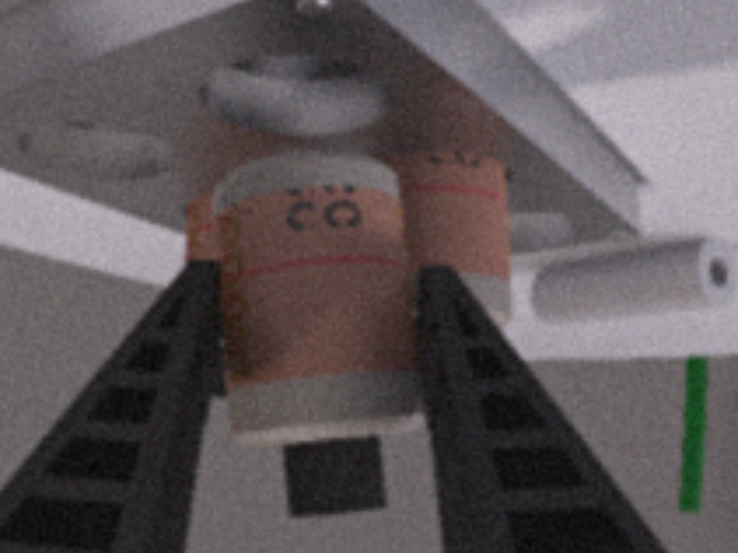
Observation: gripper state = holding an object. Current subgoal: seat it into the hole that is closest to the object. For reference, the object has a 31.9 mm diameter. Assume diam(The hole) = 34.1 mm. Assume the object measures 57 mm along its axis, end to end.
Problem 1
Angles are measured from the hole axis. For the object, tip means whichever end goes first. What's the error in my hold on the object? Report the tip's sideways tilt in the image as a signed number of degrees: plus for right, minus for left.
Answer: -7°

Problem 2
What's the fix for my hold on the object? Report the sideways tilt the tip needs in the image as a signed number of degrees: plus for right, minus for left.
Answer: 7°

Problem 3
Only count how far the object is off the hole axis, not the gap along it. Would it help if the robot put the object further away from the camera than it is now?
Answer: No

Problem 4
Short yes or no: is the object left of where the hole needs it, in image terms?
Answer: No

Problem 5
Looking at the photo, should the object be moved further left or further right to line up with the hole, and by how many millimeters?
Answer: Further left, 1.6 mm
